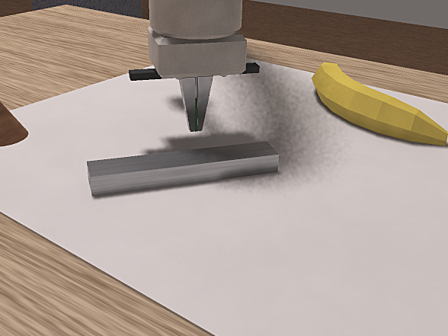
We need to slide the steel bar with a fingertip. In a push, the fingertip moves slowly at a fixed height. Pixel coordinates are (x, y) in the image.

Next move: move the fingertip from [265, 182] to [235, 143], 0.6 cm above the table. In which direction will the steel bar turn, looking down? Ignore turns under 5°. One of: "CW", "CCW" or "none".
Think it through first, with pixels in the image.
In the image, it goes mostly up.
The center of mass is at [184, 166].
The push's line passes right of the center of mass.
Pushing up, right of the center of mass, turns it counterclockwise.
Answer: CCW
